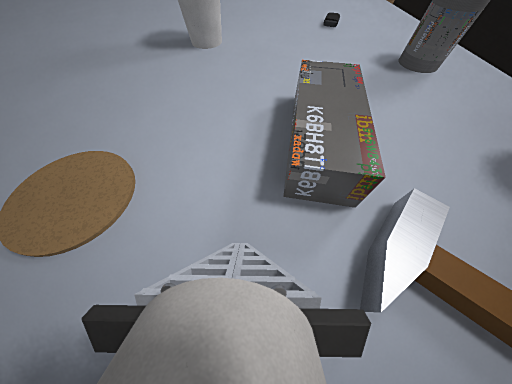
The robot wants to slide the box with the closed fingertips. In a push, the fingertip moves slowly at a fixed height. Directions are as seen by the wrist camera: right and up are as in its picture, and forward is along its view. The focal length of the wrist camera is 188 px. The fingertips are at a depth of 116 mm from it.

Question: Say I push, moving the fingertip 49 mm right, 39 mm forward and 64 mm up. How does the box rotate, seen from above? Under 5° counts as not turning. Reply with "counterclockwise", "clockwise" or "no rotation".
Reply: no rotation

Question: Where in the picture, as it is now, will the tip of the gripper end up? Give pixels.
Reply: (303, 155)

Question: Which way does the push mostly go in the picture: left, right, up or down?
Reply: up

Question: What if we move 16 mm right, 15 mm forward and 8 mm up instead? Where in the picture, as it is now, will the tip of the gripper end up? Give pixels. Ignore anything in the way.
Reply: (265, 228)

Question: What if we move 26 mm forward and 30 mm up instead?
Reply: (243, 196)
